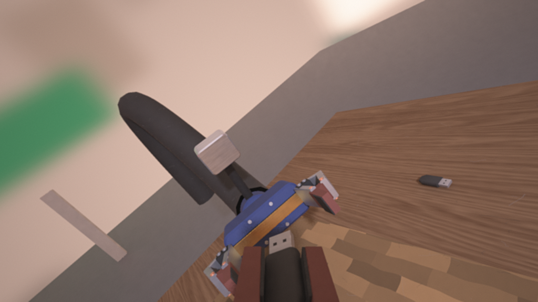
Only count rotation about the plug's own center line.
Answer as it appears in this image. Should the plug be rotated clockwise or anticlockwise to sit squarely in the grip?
clockwise
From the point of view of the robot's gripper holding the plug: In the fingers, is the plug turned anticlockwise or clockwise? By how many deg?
27.9° anticlockwise
